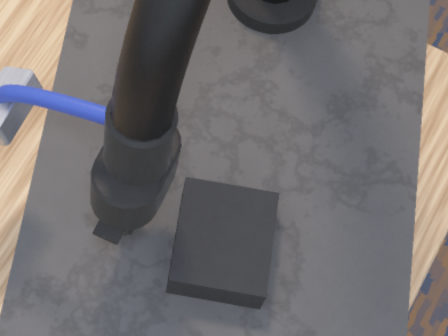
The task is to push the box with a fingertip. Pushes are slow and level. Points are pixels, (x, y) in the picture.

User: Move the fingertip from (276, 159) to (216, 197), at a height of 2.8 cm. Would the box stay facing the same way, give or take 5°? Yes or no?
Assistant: No
